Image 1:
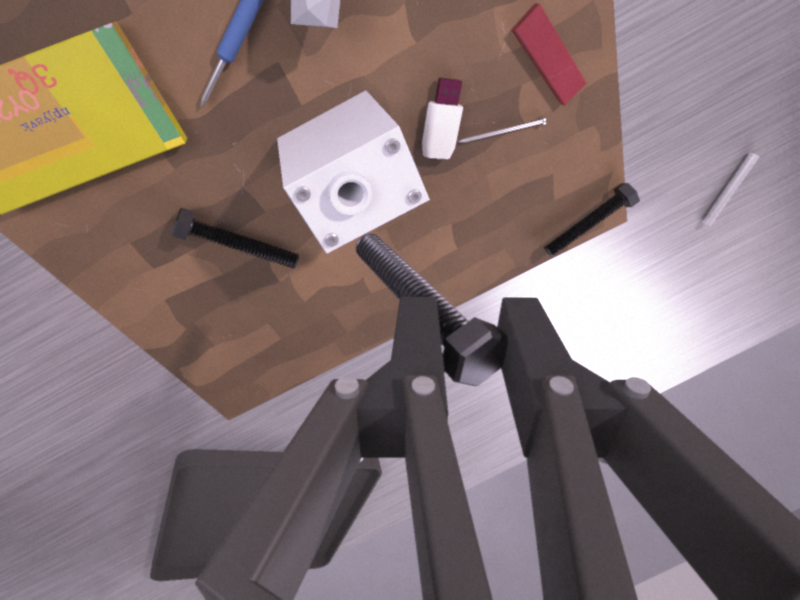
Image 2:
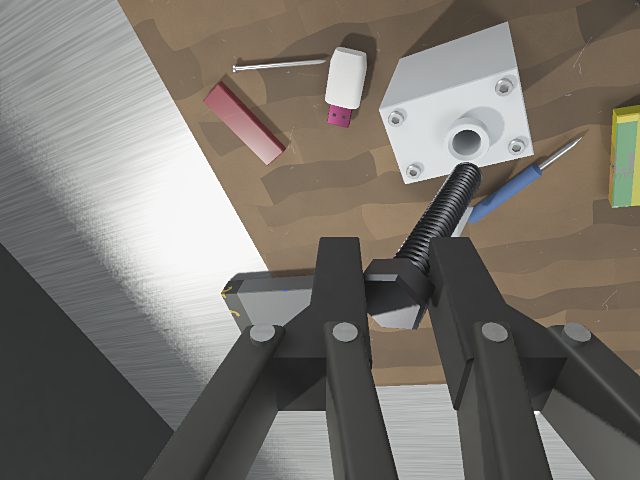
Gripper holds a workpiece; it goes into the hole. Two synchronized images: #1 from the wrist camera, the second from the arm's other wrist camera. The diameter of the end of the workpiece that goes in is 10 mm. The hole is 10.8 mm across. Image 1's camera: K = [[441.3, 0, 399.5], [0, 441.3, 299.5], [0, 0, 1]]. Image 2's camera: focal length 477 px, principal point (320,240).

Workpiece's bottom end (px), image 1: (367,245)
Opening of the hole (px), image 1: (351,196)
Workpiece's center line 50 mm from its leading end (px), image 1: (447,325)
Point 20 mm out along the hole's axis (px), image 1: (360,217)
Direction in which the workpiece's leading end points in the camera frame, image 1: [-0.49, -0.52, 0.70]
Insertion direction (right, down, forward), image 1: [-0.25, -0.58, 0.78]
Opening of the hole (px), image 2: (466,144)
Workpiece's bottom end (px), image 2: (467,175)
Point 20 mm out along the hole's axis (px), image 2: (465,169)
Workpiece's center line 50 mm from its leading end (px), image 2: (413,263)
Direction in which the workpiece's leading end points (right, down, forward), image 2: [0.49, -0.54, 0.69]
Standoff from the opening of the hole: 33 mm
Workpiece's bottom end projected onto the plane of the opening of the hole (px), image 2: (468,133)
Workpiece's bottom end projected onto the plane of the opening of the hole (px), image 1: (351,207)
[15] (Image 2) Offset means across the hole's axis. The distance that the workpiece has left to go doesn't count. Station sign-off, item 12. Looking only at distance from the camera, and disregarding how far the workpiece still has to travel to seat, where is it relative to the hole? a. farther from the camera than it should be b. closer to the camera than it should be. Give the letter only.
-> b
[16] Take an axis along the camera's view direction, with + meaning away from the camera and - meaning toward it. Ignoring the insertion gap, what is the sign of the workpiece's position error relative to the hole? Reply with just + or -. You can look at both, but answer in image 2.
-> -
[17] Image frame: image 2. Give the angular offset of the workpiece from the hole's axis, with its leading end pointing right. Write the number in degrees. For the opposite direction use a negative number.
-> 14
